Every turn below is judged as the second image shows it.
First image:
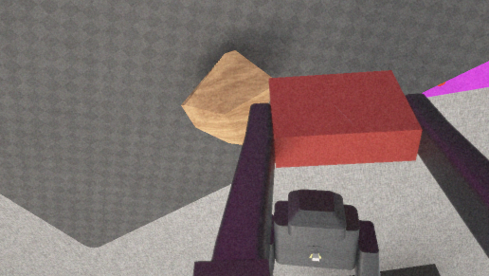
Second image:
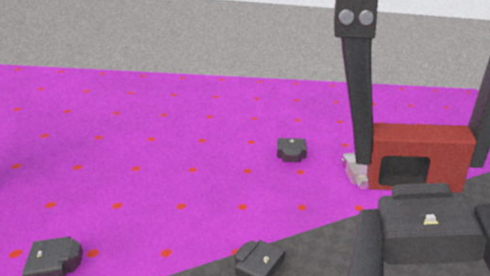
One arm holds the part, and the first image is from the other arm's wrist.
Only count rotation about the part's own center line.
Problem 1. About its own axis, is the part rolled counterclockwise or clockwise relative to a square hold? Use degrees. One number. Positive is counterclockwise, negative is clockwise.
0
